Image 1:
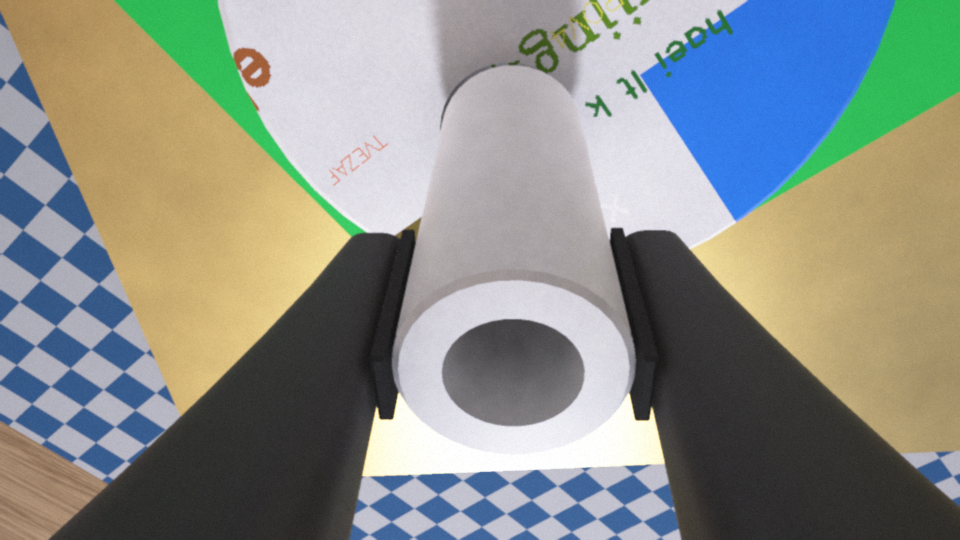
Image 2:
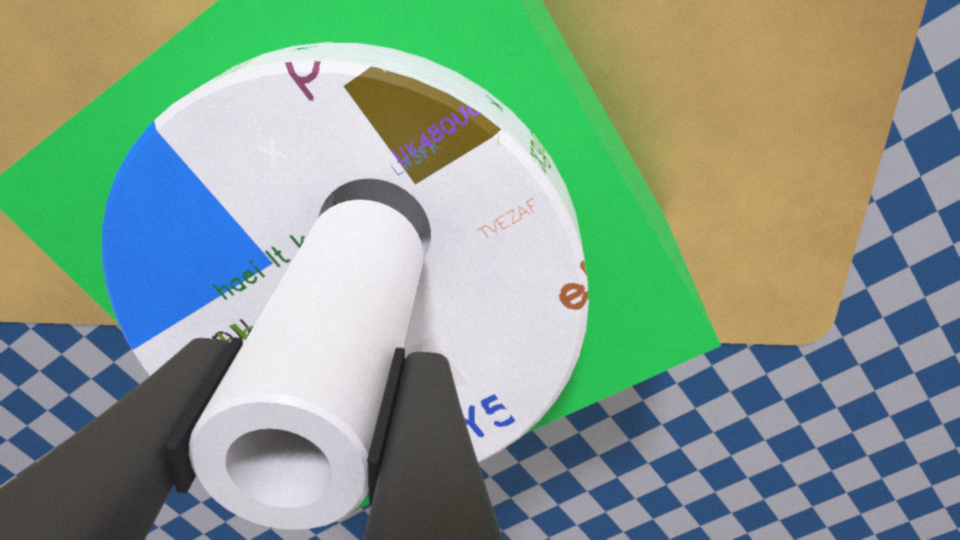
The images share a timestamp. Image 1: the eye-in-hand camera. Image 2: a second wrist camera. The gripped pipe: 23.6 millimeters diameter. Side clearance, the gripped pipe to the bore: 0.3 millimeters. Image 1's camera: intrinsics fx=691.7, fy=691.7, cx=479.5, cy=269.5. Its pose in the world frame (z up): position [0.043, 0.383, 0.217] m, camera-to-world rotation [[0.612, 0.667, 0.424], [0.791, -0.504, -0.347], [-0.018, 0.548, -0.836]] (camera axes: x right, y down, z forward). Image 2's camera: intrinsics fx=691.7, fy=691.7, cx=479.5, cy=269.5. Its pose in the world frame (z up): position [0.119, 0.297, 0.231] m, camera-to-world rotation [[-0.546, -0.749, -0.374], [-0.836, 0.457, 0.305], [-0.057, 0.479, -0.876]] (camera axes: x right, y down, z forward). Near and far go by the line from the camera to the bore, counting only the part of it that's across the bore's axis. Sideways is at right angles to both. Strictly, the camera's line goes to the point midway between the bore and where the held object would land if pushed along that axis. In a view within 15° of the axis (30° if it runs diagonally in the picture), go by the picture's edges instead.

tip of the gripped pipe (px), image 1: (511, 134)
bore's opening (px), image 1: (507, 130)
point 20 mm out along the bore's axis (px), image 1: (509, 179)
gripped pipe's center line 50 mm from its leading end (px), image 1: (512, 310)
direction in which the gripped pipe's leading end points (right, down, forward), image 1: [0.04, -0.55, 0.84]
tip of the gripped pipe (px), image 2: (365, 253)
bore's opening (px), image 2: (374, 232)
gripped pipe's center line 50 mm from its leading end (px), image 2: (300, 415)
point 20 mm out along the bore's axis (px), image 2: (353, 278)
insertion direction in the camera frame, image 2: [0.06, -0.48, 0.88]
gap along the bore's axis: 6 mm
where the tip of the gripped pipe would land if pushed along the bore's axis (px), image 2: (371, 239)
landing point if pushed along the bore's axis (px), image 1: (510, 120)
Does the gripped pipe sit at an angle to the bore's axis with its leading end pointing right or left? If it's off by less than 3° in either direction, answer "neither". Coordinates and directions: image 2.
neither
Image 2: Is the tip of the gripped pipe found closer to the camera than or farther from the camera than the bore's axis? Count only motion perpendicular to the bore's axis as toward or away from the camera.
farther
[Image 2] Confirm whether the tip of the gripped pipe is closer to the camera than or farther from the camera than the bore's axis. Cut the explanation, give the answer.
farther
